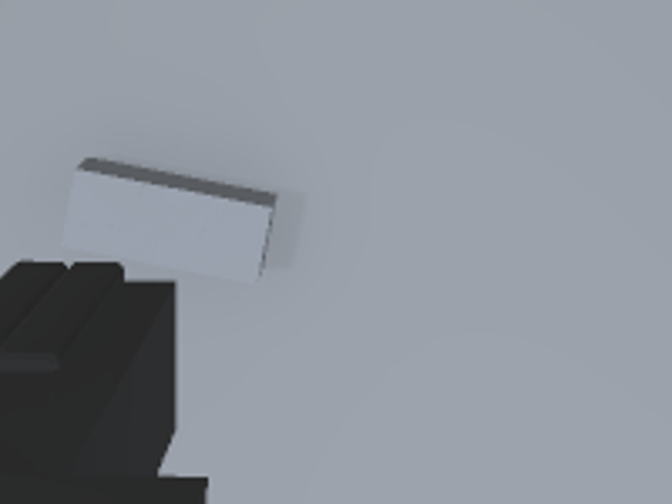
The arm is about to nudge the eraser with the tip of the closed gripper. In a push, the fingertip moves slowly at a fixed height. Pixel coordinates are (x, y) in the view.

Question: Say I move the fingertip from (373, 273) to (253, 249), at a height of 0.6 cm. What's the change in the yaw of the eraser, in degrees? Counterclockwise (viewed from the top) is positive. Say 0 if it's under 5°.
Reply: 0
